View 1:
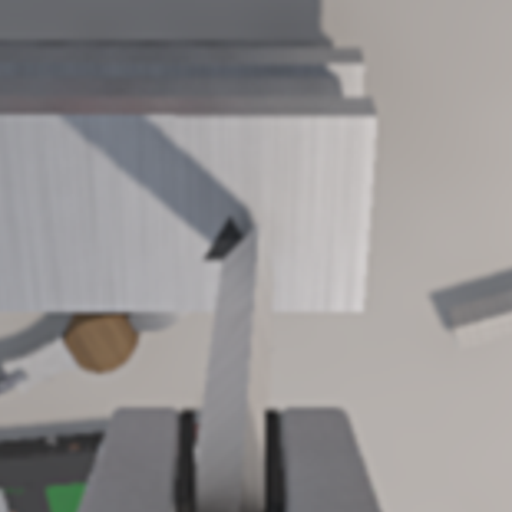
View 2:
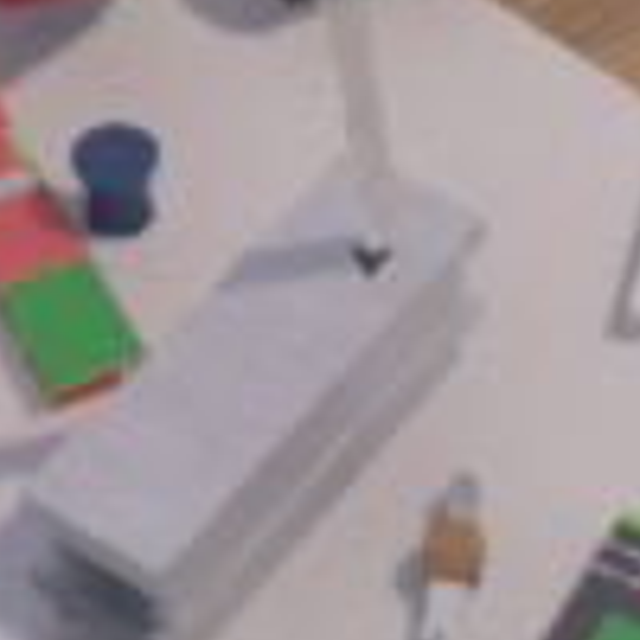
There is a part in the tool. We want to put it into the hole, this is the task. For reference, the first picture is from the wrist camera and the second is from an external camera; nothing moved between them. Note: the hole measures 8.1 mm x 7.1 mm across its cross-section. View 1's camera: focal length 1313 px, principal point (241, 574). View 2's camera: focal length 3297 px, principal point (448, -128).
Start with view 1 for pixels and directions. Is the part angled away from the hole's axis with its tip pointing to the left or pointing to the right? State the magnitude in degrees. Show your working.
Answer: Tip at (251, 251)
50 mm back along its center line: (240, 398)
If it were straight, that would be at (257, 446)
The difference has a component of 16.8 px to the left
At about 8.96 px/mm, that's 16.8 / 8.96 = 1.9 mm
Its tail end leans asin(1.9 / 50) = 2° that way, so its tip points to the right
Answer: right, 2 degrees
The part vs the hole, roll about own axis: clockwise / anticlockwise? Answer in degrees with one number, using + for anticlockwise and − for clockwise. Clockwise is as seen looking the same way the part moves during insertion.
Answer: -13
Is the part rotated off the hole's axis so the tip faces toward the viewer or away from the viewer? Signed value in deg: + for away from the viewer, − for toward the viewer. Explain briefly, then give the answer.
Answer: Tip at (251, 251)
50 mm back along its center line: (240, 398)
If it were straight, that would be at (257, 446)
The difference has a component of 46.0 px toward the viewer
At about 7.53 px/mm, that's 46.0 / 7.53 = 6.1 mm
Its tail end leans asin(6.1 / 50) = 7° that way, so its tip points away from the viewer
Answer: 7
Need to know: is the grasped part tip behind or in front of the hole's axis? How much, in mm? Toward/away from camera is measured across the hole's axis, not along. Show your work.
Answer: View 1: tip at (251, 251), hole at (229, 245)
View 2: tip at (379, 238), hole at (370, 259)
Let g be the gap along the axis, d the offset away from view 1's camera, and s the offset to the right in view 1
s ≈ 3.1 mm
In view 1 it looks 0.8 mm out along the axis: 0.43 g + 0.9 d - 0.02 s = 0.8
In view 2 it looks 3.5 mm out along the axis: 0.65 g - 0.44 d + 0.62 s = 3.5
Solving: g = 2.3 mm, d = -0.2 mm
Answer: in front, 0.2 mm
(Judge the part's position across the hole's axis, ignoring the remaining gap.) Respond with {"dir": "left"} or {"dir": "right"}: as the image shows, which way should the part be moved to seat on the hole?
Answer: {"dir": "left"}
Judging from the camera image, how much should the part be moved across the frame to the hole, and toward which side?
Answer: 3.1 mm toward the left
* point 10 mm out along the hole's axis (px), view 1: (229, 277)
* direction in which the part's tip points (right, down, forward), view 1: [0.03, -0.54, 0.84]
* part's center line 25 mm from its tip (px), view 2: (361, 140)
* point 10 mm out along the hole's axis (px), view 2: (370, 221)
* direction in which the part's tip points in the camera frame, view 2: [0.12, 0.75, 0.65]
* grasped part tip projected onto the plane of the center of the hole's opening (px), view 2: (379, 247)
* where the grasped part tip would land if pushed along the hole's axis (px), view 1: (251, 244)
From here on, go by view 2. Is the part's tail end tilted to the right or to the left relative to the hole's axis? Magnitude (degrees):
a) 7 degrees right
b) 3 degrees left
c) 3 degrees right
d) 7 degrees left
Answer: d
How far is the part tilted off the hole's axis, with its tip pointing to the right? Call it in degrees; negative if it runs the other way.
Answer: 7
